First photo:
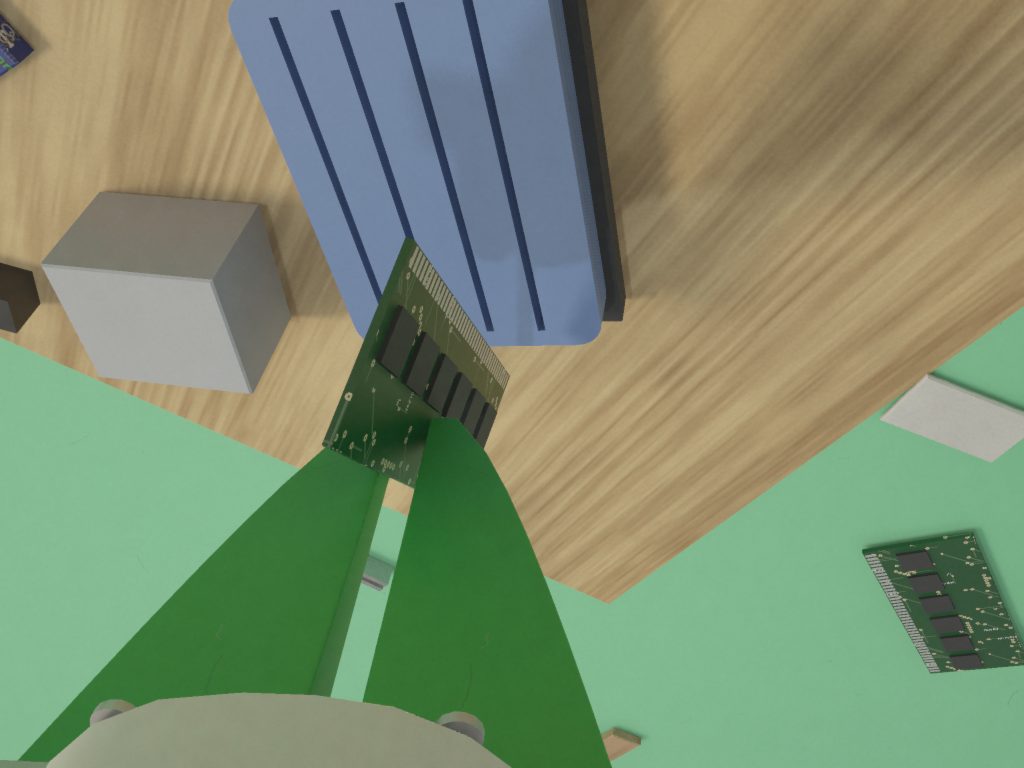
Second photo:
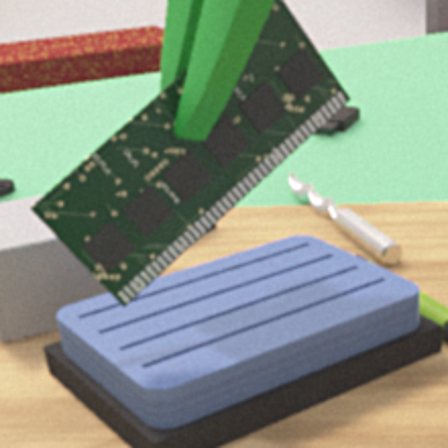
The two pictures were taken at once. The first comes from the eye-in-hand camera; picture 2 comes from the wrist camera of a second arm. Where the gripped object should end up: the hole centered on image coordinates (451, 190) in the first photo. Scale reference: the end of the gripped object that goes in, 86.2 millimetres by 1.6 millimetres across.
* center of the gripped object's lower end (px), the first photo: (469, 321)
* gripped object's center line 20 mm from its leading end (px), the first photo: (434, 414)
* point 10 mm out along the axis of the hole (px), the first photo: (441, 217)
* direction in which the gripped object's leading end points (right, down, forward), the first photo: [0.34, -0.92, 0.17]
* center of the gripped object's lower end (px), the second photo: (239, 201)
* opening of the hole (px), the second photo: (247, 304)
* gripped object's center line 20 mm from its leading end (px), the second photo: (192, 143)
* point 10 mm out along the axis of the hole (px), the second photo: (245, 274)
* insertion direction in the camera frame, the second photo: [0.03, 0.85, 0.53]
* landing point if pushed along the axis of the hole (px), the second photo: (250, 322)
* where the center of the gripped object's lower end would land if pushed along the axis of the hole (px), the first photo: (503, 210)

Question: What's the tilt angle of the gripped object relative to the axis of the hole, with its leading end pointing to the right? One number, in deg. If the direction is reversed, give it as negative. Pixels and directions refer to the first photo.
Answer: +2

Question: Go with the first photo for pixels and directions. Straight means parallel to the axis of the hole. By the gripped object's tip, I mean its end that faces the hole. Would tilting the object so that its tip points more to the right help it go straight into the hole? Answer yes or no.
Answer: no

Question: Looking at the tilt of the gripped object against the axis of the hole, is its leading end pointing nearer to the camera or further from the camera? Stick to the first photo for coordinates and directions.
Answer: nearer

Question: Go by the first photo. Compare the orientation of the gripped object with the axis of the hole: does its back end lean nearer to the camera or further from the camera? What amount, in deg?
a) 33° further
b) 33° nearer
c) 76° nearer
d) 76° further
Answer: a

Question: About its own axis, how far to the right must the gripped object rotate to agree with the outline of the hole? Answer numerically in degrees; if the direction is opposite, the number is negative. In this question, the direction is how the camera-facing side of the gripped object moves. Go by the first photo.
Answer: -9
